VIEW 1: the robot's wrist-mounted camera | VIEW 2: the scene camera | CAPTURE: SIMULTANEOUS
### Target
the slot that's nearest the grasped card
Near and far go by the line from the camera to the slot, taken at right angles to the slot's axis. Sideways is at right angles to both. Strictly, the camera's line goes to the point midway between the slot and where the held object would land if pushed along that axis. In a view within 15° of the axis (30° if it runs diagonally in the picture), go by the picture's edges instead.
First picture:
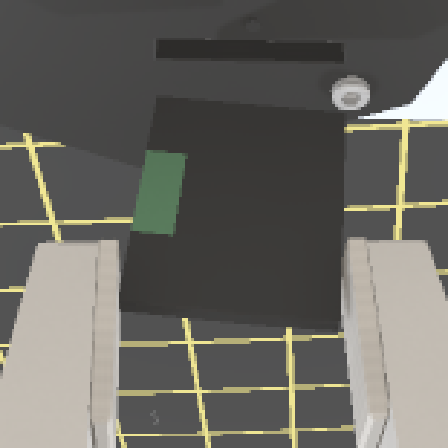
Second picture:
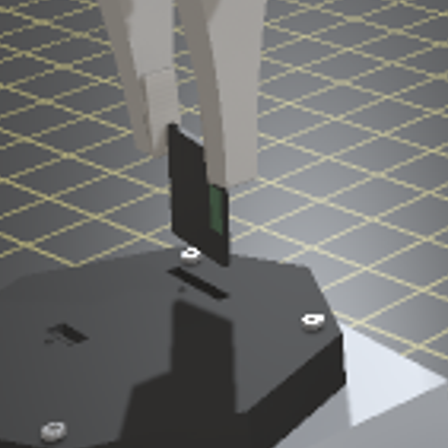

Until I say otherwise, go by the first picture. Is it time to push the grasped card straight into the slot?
Not yet. Tilt the grasped card's back end 5 degrees to the right, pivoting on its leading end. Shift the grasped card 0.0017 m nearer to the camera. Then push it straight in.
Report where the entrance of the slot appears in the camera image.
(251, 51)
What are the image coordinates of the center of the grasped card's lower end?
(250, 109)
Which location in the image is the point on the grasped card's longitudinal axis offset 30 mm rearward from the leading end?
(229, 302)
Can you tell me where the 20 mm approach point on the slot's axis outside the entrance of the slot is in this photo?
(254, 164)
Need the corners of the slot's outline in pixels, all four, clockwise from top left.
(156, 39), (347, 44), (344, 62), (156, 58)
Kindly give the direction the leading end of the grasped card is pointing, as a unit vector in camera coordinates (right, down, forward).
[0.12, -0.68, 0.73]
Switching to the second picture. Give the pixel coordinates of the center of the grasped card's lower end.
(201, 249)
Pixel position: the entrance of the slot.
(197, 283)
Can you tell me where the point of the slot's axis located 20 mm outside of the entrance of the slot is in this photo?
(190, 212)
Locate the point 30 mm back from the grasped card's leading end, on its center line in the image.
(196, 145)
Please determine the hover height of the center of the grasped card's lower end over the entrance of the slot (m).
0.0091 m
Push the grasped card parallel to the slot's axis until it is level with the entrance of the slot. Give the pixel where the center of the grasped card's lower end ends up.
(204, 281)
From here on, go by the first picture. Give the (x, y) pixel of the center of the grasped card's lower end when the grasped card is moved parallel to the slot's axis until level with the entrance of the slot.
(249, 60)
